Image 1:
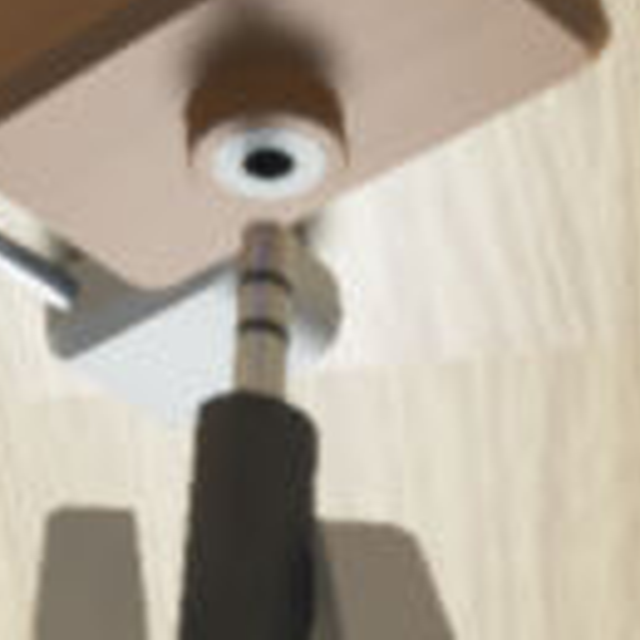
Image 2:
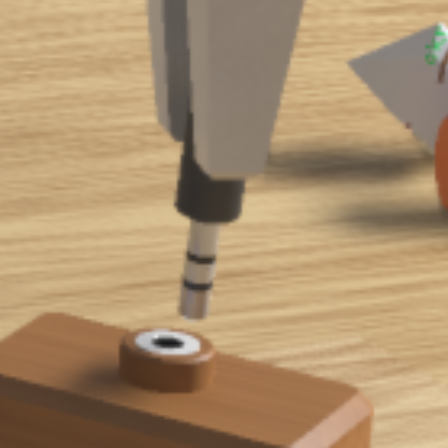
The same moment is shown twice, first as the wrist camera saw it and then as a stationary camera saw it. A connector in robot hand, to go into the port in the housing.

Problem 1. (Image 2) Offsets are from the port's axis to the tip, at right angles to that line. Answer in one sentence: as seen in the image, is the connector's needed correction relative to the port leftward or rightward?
Its needed correction is leftward.
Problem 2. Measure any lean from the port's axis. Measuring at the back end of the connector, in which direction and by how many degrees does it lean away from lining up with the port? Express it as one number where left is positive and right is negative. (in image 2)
-3°
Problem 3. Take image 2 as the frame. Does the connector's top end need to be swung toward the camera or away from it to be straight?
The top end needs to be swung away from the camera.
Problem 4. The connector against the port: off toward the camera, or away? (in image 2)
away
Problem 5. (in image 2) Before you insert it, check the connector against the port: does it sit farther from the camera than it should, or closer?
Farther
